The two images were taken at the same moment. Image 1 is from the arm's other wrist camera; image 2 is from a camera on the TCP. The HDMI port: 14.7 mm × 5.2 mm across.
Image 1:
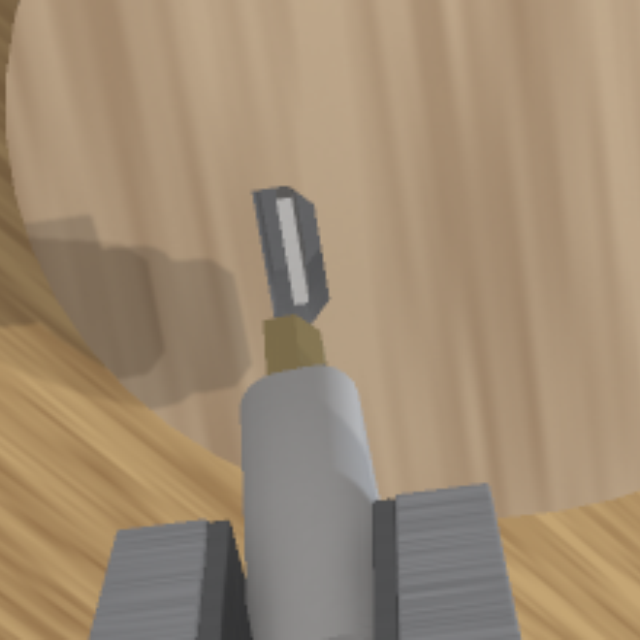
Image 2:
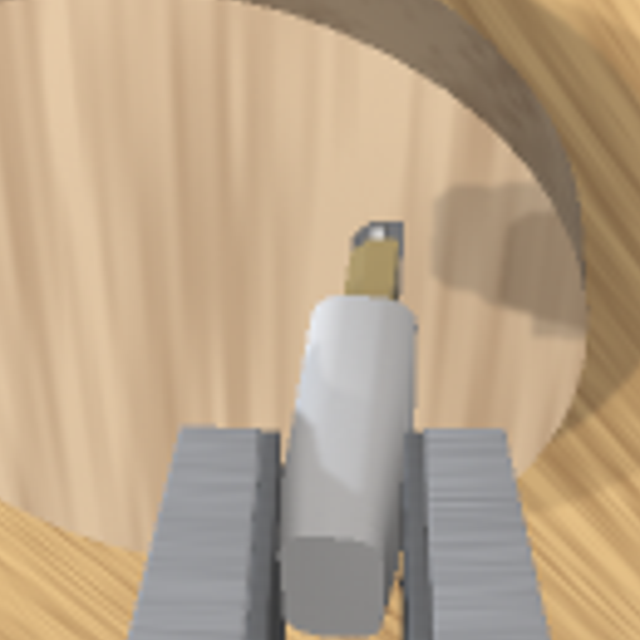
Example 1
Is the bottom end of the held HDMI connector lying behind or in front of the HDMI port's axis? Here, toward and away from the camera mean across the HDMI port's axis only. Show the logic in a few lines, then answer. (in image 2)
Image 2: tip at [374, 290], HDMI port at [375, 274]
Image 1: tip at [304, 382], HDMI port at [293, 257]
Let g be the gap along the axis, d the offset away from image 2's camera, and s the offset to the right in image 2
s ≈ 0.0 mm
In image 2 it looks 1.5 mm out along the axis: 0.68 g + 0.74 d = 1.5
In image 1 it looks 10.3 mm out along the axis: 0.57 g - 0.82 d + 0.04 s = 10.3
Solving: g = 9.0 mm, d = -6.3 mm
Answer: in front
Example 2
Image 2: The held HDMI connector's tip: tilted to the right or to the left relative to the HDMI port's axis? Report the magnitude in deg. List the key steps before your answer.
Tip at [374, 290]
30 mm back along its center line: [339, 541]
If it were straight, that would be at [345, 536]
The difference has a component of 6.1 px to the left
At about 12.46 px/mm, that's 6.1 / 12.46 = 0.5 mm
Its tail end leans asin(0.5 / 30) = 1° that way, so its tip points to the right
Answer: right, 1°
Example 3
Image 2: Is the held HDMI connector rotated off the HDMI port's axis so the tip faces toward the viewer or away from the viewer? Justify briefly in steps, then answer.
Tip at [374, 290]
30 mm back along its center line: [339, 541]
If it were straight, that would be at [345, 536]
The difference has a component of 6.0 px away from the viewer
At about 7.2 px/mm, that's 6.0 / 7.2 = 0.8 mm
Its tail end leans asin(0.8 / 30) = 2° that way, so its tip points toward the viewer
Answer: toward
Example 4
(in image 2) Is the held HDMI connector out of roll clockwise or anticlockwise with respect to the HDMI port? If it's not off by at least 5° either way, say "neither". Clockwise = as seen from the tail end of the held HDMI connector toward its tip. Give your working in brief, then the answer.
Across its tip, its midline runs from [350, 288] to [397, 291]
Matched to the HDMI port, that would run from [350, 287] to [397, 292]
So it's rolled about 2° anticlockwise
Answer: neither
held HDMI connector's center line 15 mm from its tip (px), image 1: [315, 508]
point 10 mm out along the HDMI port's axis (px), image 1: [297, 328]
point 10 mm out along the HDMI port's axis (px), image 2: [368, 342]
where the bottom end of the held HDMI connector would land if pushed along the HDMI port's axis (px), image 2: [381, 229]
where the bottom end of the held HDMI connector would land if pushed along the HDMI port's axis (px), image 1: [299, 315]
